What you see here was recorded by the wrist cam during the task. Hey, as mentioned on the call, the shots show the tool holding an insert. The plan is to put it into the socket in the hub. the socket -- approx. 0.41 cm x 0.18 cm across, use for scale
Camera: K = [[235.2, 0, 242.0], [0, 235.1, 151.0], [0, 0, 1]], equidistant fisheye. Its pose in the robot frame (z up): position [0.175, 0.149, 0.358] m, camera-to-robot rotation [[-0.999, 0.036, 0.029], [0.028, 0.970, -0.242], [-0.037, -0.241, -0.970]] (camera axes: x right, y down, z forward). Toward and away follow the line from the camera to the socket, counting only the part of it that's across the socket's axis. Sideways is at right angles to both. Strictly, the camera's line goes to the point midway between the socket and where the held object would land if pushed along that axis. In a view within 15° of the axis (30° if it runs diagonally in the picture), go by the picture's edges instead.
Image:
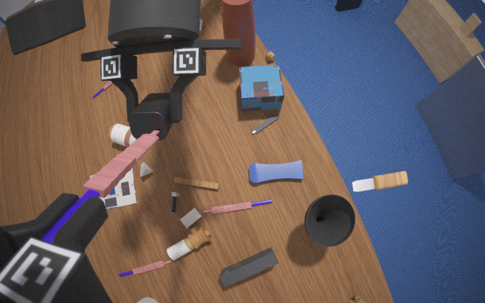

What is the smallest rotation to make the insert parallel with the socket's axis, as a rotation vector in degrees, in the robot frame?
[-13, 0, 0]
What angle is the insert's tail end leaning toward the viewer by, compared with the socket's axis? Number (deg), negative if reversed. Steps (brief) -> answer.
Tip at (157, 131)
50 mm back along its center line: (120, 164)
If it were straight, that would be at (126, 185)
The difference has a component of 12.7 px toward the viewer
At about 1.42 px/mm, that's 12.7 / 1.42 = 8.9 mm
Its tail end leans asin(8.9 / 50) = 10° that way, so its tip points away from the viewer
Answer: 10
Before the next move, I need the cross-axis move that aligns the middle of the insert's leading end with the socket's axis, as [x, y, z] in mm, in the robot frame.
[0.0, 0.0, 0.0]
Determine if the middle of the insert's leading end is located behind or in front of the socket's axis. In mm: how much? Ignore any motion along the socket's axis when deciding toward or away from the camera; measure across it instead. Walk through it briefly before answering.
Tip at (157, 131), socket at (157, 130)
Gap along the axis ≈ 0.8 mm
Pushed straight in, it lands at (157, 130)
Its miss has a component of 0.1 px away from the viewer
Scale that way ≈ 1.28 px/mm
Offset = 0.1 / 1.28 = 0.1 mm
Answer: 0.1 mm behind
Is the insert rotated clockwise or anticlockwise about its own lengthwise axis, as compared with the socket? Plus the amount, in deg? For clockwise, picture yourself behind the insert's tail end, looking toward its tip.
Hard to tell from this view: probably between 51 deg clockwise and 1 deg clockwise. I'd look again from closer, or from another side.
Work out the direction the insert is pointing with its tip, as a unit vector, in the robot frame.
[0.01, -0.59, -0.81]
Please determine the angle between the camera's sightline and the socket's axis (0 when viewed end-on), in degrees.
36
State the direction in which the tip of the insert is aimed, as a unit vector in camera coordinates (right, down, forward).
[0.00, -0.37, 0.93]
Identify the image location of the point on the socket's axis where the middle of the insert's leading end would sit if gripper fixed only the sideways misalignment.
(157, 131)
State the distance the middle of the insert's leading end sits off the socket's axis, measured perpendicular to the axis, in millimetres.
0.0
